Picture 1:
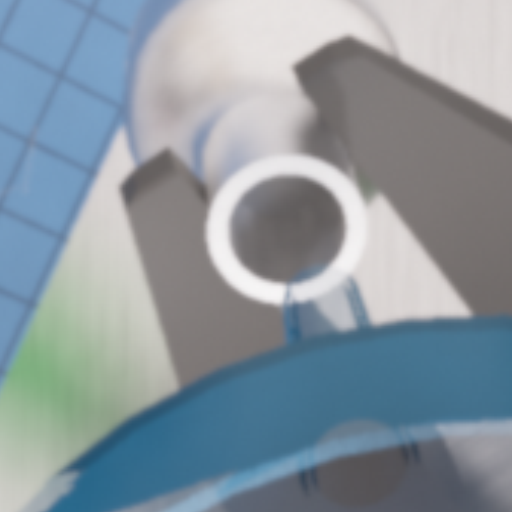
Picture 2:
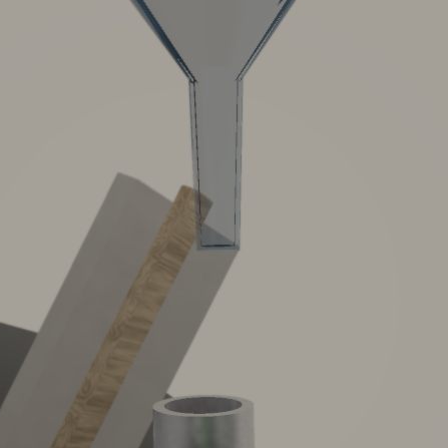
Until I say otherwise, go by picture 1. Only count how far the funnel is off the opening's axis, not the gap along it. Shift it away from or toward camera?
Away

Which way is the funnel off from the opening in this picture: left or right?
right

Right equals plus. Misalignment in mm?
2.0 mm

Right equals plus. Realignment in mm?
-2.0 mm
